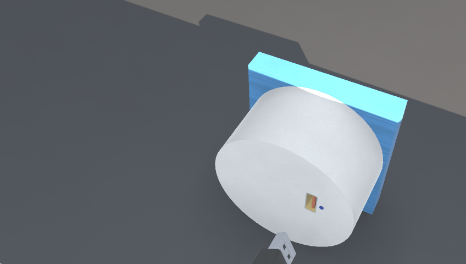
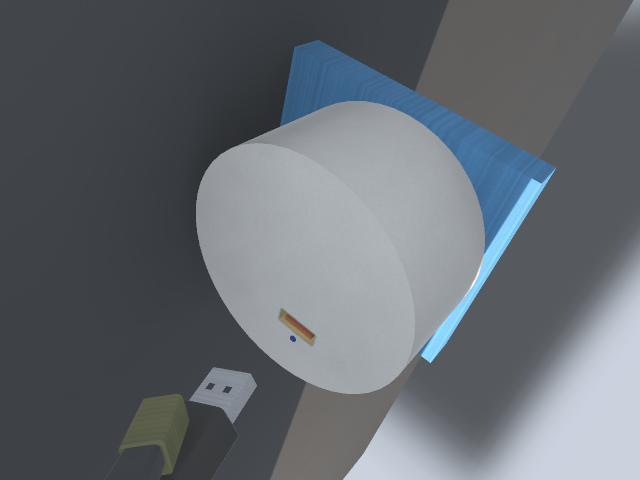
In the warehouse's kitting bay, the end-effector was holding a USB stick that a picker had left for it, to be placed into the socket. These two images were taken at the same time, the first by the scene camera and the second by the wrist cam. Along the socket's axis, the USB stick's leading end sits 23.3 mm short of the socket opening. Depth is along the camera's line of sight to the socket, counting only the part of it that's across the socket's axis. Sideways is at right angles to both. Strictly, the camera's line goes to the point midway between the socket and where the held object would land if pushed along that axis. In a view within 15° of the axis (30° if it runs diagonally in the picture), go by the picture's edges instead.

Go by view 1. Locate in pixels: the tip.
(287, 242)

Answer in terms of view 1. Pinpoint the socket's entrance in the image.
(310, 202)

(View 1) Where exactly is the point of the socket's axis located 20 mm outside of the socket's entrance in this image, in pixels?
(291, 237)

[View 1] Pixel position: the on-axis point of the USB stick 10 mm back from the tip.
(278, 258)

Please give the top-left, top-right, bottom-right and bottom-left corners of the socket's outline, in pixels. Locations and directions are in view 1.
(306, 192), (316, 197), (314, 212), (305, 208)

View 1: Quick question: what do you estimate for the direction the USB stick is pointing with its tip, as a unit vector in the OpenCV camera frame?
[0.45, -0.50, 0.74]

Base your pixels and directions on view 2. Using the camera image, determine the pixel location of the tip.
(235, 375)

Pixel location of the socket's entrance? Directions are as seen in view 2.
(296, 327)

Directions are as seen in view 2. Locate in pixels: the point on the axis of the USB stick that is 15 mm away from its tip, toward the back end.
(200, 426)

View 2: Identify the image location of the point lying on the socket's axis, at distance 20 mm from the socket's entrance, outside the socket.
(245, 370)

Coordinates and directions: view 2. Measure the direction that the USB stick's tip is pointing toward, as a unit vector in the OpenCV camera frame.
[0.42, -0.59, 0.69]

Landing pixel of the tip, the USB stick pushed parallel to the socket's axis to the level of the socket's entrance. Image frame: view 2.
(295, 324)

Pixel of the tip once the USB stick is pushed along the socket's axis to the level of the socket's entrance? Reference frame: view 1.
(309, 202)

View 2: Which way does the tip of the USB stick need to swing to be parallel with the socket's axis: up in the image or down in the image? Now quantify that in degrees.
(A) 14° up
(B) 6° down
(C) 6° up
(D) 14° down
D

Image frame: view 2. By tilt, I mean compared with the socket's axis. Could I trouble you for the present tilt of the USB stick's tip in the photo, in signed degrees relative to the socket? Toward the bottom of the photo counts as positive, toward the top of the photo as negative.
-14°

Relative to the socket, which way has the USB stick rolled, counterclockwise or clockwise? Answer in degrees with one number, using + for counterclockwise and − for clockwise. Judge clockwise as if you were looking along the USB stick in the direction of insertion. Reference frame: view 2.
31

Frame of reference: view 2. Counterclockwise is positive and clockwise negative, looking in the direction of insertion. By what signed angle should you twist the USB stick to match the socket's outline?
-31°

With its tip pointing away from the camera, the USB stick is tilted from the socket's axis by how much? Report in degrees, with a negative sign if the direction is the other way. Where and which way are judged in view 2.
2

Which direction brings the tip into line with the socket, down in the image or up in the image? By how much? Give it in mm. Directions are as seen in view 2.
1 mm down

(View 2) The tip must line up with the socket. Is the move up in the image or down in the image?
down
